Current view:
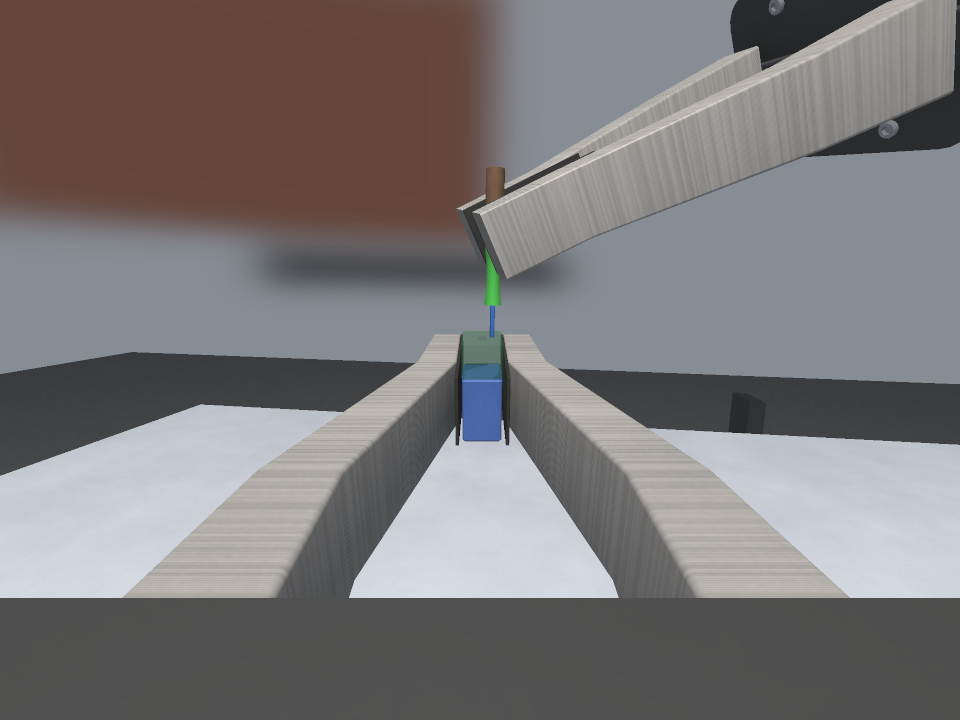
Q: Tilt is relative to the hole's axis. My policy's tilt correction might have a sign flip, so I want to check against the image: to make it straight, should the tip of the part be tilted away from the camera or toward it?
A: The tip should be tilted away from the camera.
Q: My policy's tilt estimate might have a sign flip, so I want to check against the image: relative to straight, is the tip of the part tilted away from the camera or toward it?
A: The tip is tilted toward the camera.
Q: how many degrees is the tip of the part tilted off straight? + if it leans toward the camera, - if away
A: +7.9°
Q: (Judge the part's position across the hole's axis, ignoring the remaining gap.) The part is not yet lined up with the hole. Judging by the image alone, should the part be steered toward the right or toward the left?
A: Toward the left
